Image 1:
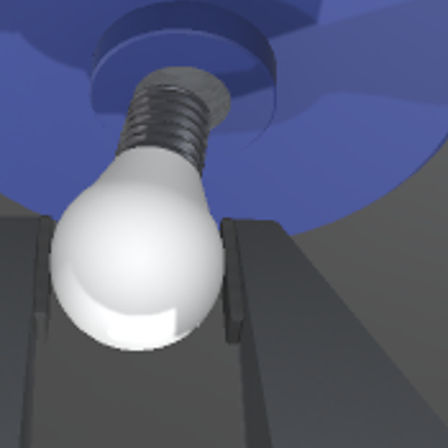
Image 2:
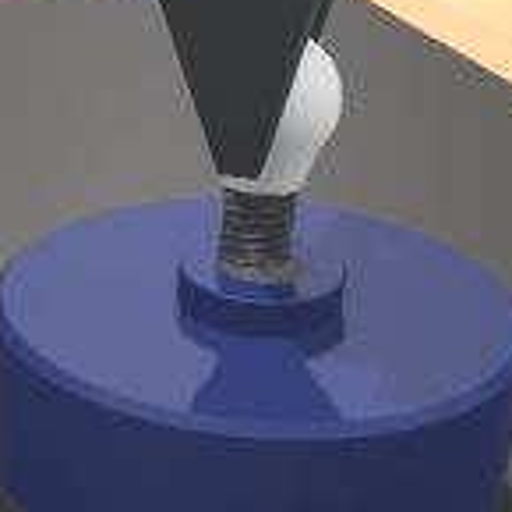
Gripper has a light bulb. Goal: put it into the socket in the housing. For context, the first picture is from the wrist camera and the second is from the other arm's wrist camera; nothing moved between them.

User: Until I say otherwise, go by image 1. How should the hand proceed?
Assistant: Swing the light bulb's rear end 6° to the right, pivoting on its leading end. Shift the light bulb 1.5 mm to the right and 1.7 mm nearer to the camera. Then slide it straight in.

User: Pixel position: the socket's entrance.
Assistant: (181, 101)

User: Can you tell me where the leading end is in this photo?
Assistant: (170, 113)

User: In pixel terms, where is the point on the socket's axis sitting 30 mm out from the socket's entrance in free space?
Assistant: (168, 283)

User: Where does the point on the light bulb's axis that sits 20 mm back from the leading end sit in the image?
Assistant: (144, 226)

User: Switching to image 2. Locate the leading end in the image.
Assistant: (253, 256)

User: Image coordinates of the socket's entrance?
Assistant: (262, 265)

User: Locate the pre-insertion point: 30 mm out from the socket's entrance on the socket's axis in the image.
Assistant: (279, 83)

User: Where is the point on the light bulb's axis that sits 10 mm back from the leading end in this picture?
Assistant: (259, 195)

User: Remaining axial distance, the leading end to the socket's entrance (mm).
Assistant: 0.7 mm

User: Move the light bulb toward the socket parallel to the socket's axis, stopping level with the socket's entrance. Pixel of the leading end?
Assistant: (253, 260)

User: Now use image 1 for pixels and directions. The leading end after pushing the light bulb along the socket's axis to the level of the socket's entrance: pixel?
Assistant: (170, 109)

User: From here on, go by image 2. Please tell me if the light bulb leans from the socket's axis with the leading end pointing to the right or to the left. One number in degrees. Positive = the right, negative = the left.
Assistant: -1
